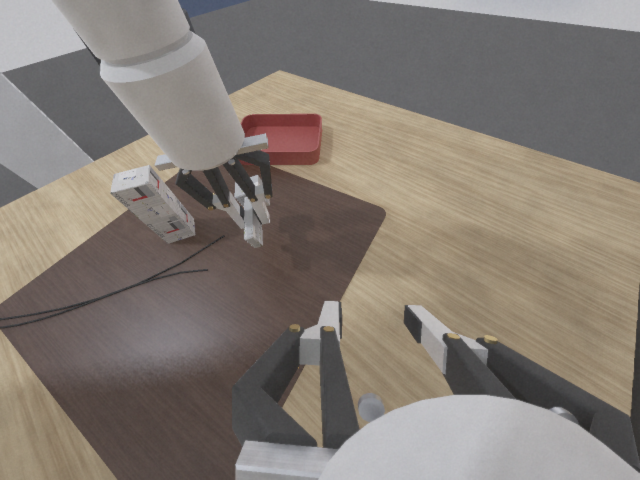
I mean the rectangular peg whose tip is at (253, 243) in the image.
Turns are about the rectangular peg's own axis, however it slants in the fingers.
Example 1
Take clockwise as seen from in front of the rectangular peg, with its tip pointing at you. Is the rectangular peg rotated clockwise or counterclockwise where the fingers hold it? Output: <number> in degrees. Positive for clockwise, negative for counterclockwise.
-9
